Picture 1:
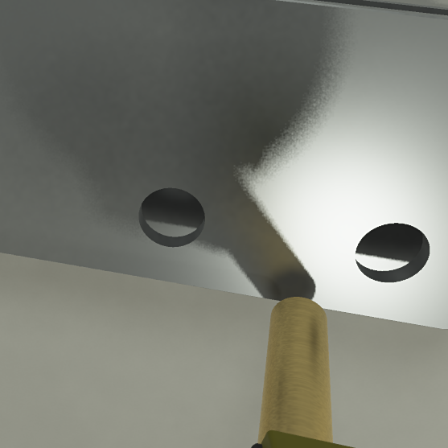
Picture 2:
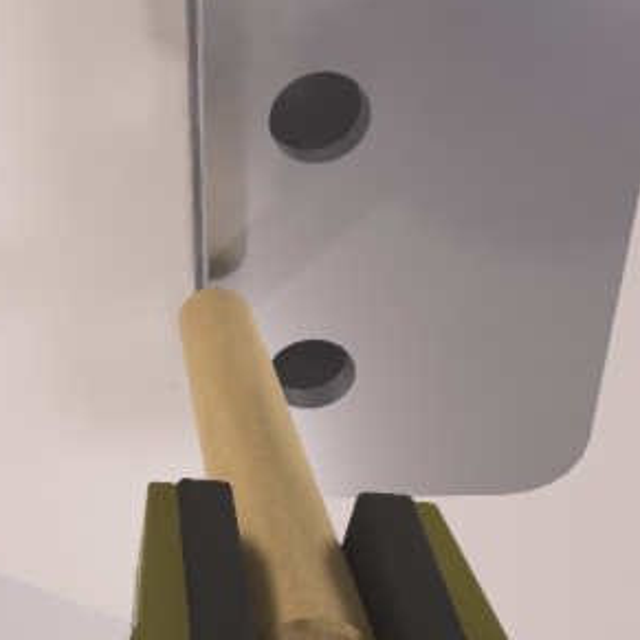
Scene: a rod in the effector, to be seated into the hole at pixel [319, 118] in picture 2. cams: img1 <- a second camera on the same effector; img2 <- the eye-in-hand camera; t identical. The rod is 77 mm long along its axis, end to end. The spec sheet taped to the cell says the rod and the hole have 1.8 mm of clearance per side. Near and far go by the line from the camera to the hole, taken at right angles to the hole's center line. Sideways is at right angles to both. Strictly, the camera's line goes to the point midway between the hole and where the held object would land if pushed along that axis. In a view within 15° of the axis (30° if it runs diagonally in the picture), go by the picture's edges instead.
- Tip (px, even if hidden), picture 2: (215, 319)
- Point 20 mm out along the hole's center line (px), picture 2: (351, 164)
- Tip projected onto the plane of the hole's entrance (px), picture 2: (210, 298)
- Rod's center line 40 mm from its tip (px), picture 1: (295, 427)
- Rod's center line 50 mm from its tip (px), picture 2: (265, 500)
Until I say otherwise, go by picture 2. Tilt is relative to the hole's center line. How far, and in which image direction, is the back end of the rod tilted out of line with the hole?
2° to the right
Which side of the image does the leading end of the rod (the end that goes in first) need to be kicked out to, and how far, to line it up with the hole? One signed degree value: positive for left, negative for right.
-2°
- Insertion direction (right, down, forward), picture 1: [0.17, -0.44, 0.88]
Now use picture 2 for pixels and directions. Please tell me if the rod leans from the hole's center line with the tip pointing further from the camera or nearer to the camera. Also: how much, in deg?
Further, 7°
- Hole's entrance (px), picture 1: (171, 218)
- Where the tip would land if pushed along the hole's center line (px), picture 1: (295, 302)
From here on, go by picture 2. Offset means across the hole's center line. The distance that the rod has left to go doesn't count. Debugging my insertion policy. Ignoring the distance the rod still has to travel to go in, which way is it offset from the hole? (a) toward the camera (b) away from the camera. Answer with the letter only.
b
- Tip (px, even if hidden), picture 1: (298, 318)
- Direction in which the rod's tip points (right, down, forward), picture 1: [0.29, -0.41, 0.86]
